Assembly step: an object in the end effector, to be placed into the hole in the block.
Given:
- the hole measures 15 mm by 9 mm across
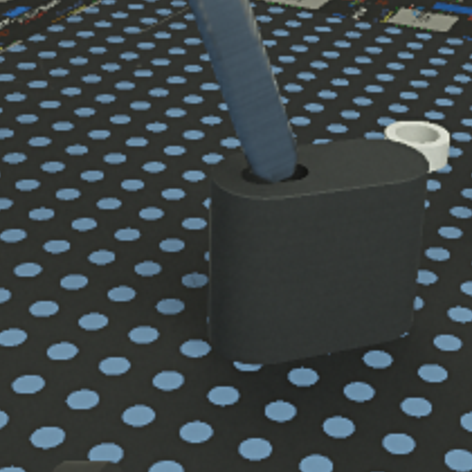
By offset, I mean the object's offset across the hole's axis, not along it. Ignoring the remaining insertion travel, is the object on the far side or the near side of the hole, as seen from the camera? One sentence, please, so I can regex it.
It is on the near side.
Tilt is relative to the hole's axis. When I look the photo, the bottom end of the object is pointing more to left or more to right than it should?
right
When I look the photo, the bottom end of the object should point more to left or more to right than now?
left
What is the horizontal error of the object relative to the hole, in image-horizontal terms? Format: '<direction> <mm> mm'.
right 1.1 mm
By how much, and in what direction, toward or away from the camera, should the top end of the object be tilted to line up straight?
8° away from the camera
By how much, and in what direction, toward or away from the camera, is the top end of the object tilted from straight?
8° toward the camera
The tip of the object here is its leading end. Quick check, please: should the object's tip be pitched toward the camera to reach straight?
Yes
